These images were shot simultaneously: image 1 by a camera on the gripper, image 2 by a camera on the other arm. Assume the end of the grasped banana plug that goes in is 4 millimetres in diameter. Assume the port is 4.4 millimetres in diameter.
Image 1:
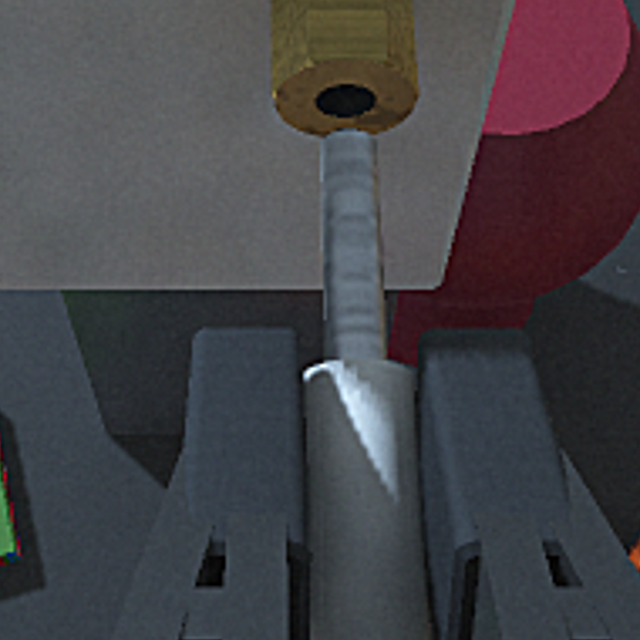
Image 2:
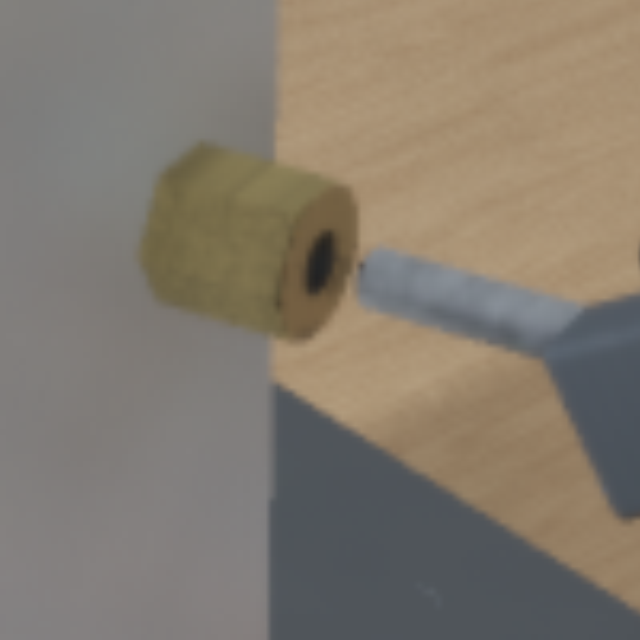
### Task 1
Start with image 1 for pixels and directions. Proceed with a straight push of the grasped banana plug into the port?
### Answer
Yes. It's lined up and straight, so push it straight in.
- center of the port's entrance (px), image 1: (345, 100)
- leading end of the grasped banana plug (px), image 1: (348, 137)
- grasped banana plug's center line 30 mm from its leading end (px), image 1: (364, 574)
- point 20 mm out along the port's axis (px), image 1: (355, 363)
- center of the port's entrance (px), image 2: (320, 263)
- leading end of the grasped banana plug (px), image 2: (364, 275)
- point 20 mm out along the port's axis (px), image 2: (610, 347)
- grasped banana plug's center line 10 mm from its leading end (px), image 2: (509, 317)
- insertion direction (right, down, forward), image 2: [-0.89, -0.28, 0.35]
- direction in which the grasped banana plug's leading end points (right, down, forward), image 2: [-0.89, -0.28, 0.35]
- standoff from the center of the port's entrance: 3 mm
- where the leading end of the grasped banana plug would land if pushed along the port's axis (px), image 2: (320, 262)
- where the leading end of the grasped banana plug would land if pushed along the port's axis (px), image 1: (346, 100)
